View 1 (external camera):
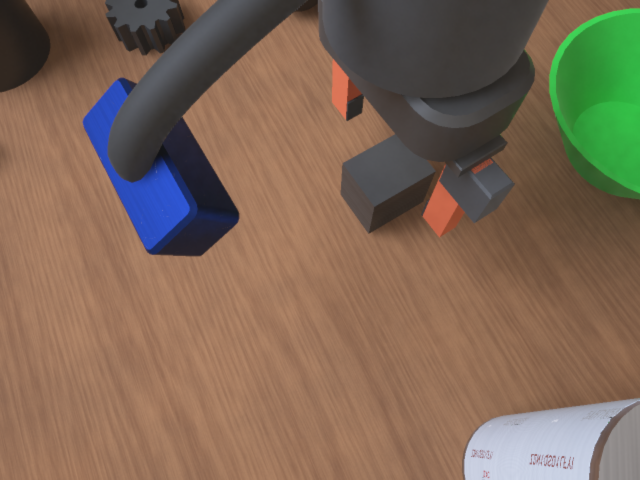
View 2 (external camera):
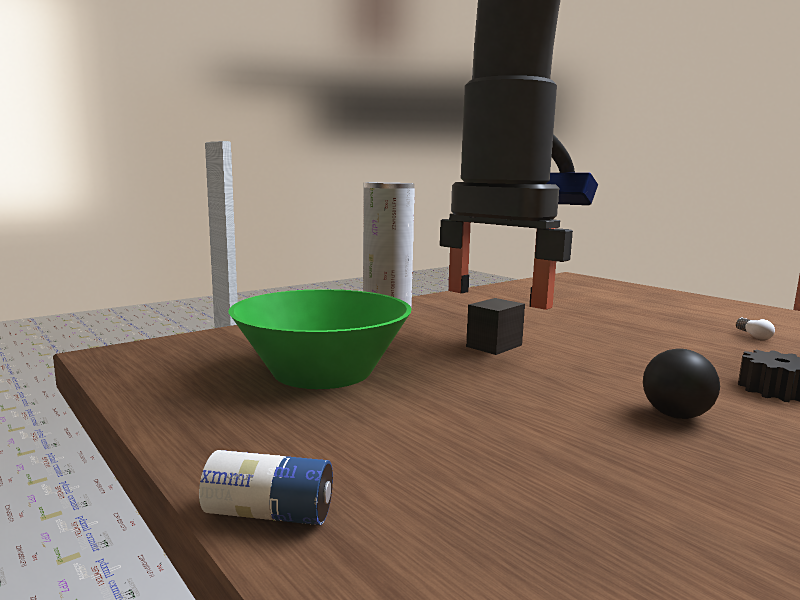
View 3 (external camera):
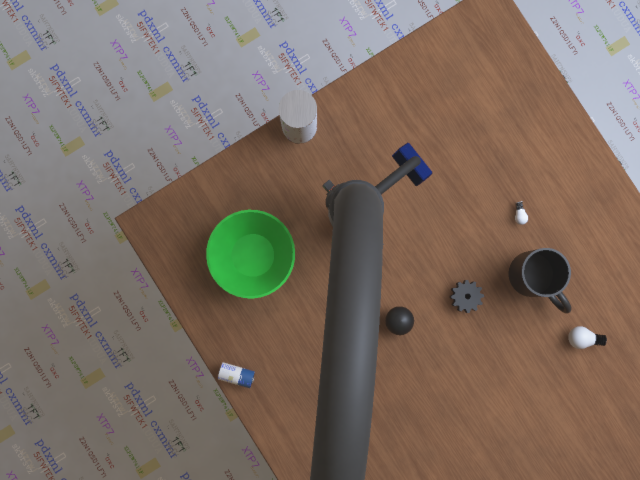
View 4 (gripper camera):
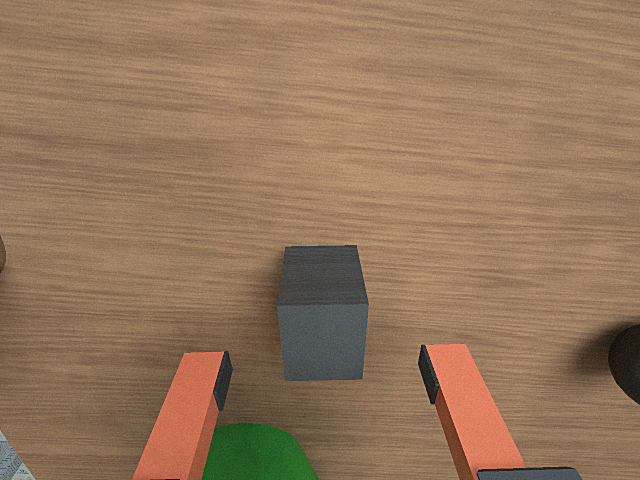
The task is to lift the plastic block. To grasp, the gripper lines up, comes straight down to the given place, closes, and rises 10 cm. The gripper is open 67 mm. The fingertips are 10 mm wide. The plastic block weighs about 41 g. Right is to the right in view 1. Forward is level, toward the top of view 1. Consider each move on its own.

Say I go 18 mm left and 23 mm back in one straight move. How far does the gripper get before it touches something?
All the way

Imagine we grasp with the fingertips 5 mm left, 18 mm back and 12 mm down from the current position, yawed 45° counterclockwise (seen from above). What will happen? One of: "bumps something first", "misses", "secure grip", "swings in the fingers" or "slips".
slips

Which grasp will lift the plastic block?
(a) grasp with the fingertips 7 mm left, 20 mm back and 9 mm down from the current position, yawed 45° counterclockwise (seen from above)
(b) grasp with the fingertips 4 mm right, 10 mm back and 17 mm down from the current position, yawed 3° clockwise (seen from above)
(b)

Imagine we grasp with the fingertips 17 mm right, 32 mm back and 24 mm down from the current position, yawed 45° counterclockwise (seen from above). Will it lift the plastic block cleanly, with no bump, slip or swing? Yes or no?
No

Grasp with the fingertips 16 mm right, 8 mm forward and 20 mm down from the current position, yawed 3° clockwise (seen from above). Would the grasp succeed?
Yes.

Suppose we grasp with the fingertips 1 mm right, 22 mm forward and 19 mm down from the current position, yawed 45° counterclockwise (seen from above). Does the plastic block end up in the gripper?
No.

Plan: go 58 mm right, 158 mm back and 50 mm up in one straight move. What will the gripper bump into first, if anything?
The can

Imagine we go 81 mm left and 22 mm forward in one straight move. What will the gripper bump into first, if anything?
Nothing

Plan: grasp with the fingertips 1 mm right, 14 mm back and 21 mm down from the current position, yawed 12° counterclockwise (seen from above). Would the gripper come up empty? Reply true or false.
false

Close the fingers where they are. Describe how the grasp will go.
The fingers miss it, and close on air.

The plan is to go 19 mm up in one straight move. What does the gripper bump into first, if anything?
Nothing

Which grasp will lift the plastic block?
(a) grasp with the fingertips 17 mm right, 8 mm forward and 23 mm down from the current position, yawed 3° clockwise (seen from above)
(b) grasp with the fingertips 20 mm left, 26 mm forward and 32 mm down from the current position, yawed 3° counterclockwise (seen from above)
(a)

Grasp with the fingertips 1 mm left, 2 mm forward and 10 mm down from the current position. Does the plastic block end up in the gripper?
Yes

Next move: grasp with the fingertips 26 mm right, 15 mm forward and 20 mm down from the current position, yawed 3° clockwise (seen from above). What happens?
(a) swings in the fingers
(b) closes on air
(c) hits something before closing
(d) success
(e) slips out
b
